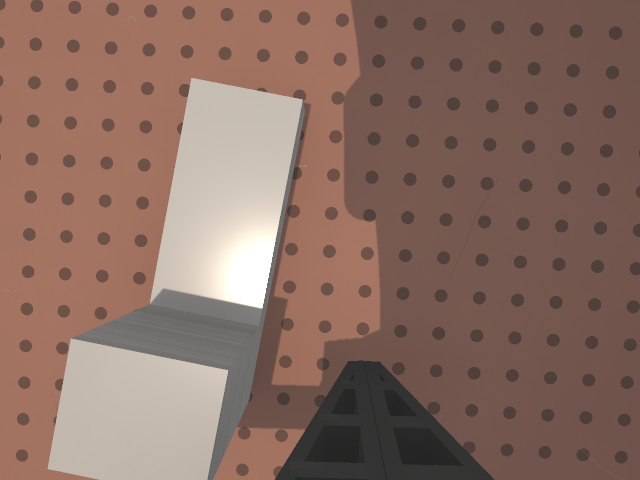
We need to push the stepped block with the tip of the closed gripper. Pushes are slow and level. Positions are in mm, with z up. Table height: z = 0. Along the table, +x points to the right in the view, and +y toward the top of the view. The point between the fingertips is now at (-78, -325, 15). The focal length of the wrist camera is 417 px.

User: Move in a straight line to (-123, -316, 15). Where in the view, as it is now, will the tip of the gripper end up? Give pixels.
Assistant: (214, 356)

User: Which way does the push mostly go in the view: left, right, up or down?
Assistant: left

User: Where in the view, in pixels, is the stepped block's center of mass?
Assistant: (200, 305)

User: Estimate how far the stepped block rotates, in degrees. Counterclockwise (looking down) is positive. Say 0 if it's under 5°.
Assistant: -25
